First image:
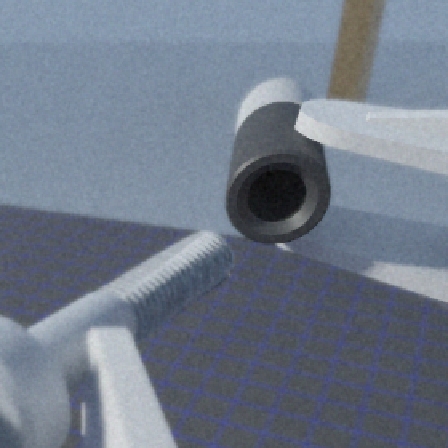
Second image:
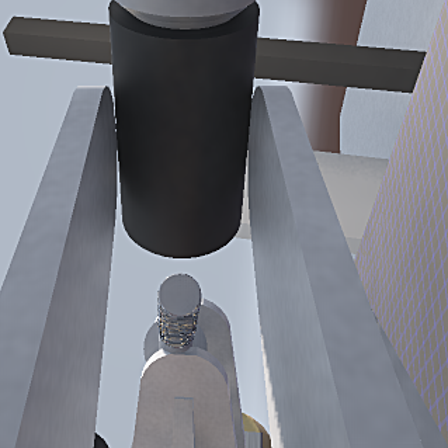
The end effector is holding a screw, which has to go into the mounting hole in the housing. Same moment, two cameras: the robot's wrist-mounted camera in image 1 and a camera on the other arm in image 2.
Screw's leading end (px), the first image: (207, 258)
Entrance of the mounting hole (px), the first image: (276, 199)
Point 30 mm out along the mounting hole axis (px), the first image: (276, 321)
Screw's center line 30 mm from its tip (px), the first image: (21, 378)
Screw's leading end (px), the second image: (179, 294)
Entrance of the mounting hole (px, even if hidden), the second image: (181, 216)
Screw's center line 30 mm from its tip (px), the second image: (175, 345)
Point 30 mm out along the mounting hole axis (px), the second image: (179, 383)
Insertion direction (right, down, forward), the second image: [0.01, -0.84, -0.55]
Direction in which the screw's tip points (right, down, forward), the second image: [0.03, -0.56, -0.83]
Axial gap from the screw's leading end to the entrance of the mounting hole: 21 mm
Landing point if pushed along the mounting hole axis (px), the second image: (181, 174)
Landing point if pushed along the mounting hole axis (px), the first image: (220, 188)
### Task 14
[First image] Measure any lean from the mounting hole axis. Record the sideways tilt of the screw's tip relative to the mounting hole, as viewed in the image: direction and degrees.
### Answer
Right, 22°
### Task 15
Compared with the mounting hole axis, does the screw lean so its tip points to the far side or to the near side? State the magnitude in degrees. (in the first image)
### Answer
Far side, 6 degrees
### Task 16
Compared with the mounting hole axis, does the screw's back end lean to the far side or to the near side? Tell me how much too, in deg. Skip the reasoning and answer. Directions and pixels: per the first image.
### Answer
Near side, 6 degrees
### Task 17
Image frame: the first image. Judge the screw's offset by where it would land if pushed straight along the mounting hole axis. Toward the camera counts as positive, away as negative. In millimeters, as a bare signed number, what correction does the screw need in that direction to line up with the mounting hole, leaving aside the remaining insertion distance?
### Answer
-2
